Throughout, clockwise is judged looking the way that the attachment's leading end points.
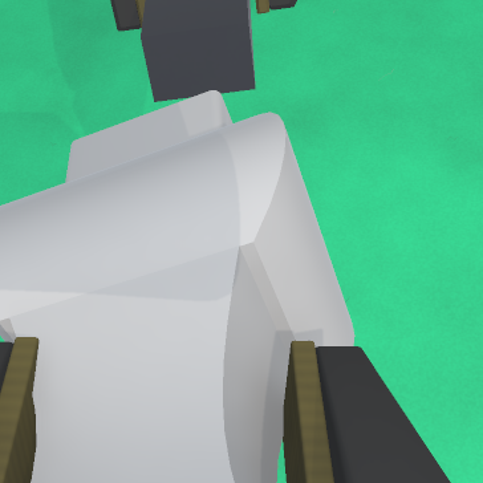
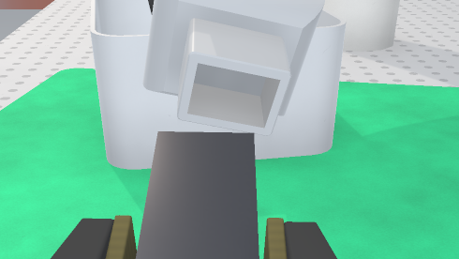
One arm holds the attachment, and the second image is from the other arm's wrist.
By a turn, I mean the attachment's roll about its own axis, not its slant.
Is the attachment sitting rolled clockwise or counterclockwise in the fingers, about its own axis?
counterclockwise

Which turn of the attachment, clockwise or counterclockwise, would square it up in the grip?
clockwise
